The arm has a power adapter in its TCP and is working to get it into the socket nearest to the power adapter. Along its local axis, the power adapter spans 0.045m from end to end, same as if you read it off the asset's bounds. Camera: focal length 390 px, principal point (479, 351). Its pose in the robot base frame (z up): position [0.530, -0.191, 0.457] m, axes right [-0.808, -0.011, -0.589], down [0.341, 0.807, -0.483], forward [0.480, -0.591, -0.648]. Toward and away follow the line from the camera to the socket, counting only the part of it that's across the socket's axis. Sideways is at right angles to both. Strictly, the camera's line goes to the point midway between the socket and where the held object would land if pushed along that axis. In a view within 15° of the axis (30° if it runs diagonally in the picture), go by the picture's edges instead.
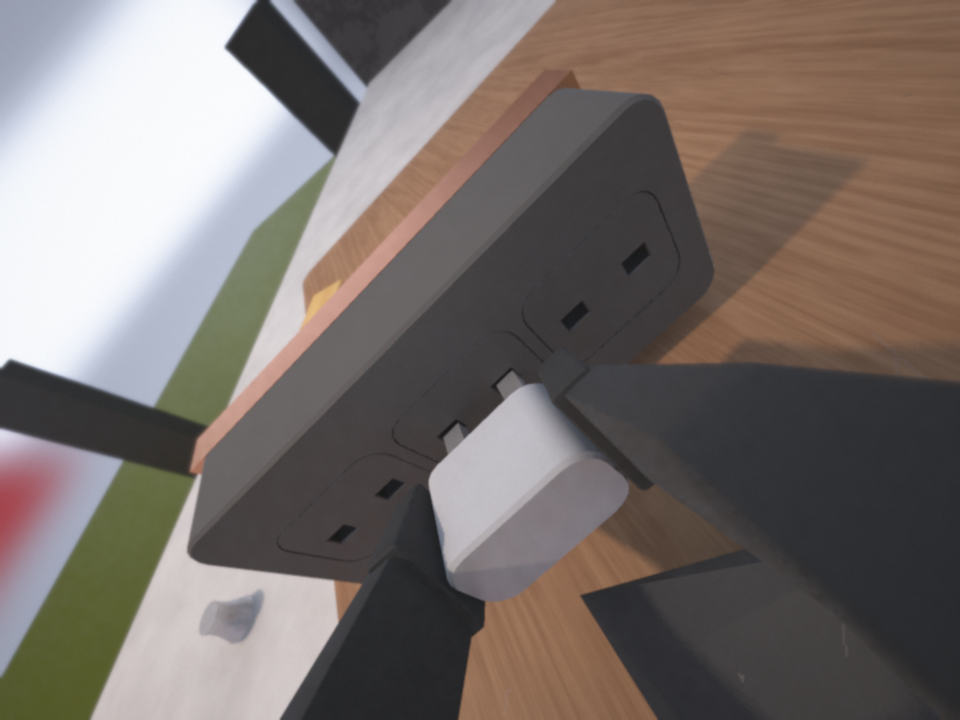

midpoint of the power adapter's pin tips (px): (481, 407)
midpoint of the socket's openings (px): (479, 407)
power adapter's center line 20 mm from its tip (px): (502, 451)
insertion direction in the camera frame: [-0.38, -0.54, 0.75]
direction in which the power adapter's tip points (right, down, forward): [-0.26, -0.43, 0.87]
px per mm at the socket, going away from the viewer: 2.3
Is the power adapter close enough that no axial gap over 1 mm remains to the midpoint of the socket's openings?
yes
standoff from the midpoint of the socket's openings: 0.6 mm
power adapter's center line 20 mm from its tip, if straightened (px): (511, 458)
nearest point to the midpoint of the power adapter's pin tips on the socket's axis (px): (479, 408)
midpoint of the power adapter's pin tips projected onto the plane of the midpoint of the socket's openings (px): (480, 405)
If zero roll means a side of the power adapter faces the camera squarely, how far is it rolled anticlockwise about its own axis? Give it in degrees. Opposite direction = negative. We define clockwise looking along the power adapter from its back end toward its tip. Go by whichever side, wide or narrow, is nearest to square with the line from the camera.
23
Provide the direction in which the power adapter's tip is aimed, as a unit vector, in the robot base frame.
[0.48, -0.85, -0.21]
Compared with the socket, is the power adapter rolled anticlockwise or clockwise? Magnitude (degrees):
1° anticlockwise
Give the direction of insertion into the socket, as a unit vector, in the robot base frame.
[0.48, -0.88, 0.00]
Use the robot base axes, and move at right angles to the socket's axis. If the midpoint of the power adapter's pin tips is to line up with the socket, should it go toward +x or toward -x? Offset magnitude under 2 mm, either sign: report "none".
none
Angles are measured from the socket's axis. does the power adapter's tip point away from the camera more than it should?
yes
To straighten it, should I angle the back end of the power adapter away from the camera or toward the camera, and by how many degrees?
Away from the camera, 11 degrees
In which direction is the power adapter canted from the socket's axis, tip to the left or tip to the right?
right
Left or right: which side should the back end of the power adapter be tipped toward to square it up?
Right
